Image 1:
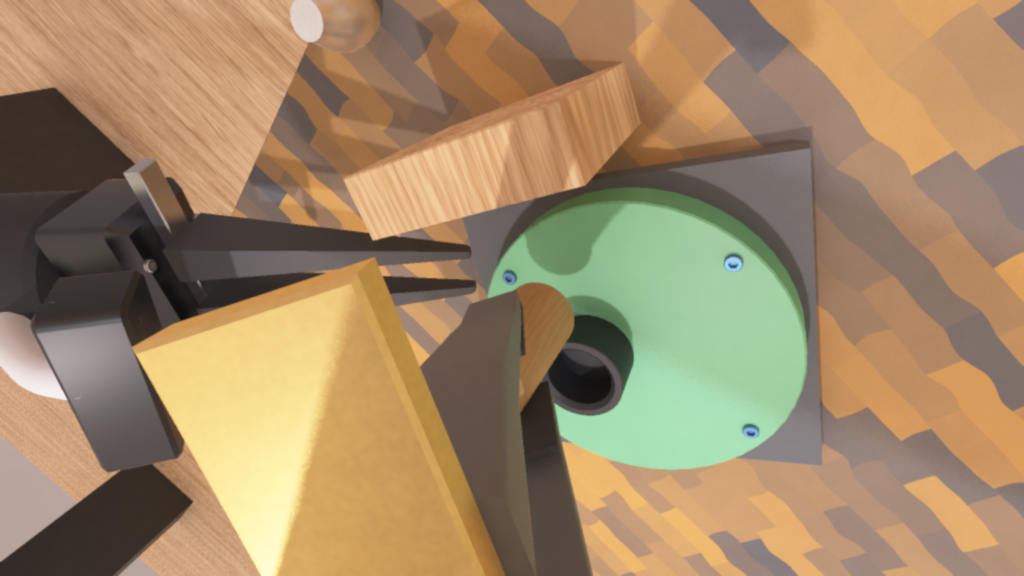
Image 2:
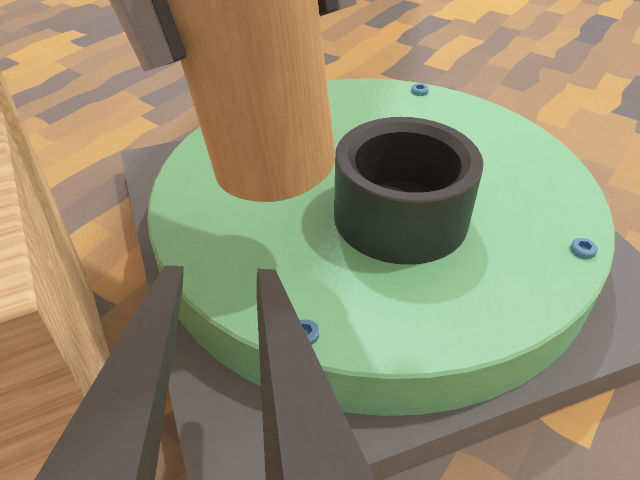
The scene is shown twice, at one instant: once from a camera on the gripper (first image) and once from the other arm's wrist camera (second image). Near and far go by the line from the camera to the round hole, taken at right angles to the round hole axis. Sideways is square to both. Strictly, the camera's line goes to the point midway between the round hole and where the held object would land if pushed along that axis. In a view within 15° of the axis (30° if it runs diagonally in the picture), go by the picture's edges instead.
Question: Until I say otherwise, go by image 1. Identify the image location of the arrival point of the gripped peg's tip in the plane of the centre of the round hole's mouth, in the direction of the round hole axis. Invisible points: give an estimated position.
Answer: [547, 303]

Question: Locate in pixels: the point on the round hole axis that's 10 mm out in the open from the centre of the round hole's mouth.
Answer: [570, 395]

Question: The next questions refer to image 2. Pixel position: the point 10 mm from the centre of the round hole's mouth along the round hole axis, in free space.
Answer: [413, 120]

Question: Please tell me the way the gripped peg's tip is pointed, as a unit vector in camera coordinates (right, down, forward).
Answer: [0.11, 0.72, 0.68]

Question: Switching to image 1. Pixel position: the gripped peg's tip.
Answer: [540, 314]

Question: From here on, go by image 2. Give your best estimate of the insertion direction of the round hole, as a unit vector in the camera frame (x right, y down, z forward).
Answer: [0.00, 0.73, 0.69]

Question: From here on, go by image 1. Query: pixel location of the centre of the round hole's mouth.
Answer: [577, 380]

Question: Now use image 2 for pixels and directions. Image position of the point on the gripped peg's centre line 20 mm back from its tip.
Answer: [259, 87]

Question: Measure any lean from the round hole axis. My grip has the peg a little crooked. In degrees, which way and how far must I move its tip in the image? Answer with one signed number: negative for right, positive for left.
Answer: 6°

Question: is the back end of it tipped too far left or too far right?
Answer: left

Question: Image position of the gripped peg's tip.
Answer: [275, 167]

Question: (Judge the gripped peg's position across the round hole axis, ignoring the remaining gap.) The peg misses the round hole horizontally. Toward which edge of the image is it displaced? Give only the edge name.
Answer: left

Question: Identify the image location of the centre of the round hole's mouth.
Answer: [408, 154]

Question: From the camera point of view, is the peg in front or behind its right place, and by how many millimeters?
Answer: In front, 18.8 mm

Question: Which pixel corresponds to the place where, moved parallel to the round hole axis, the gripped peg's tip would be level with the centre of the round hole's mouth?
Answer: [277, 195]

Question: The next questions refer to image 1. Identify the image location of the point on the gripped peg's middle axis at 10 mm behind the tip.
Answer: [531, 325]

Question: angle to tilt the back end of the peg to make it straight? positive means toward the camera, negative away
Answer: -6°

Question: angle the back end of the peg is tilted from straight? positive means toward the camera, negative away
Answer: +6°
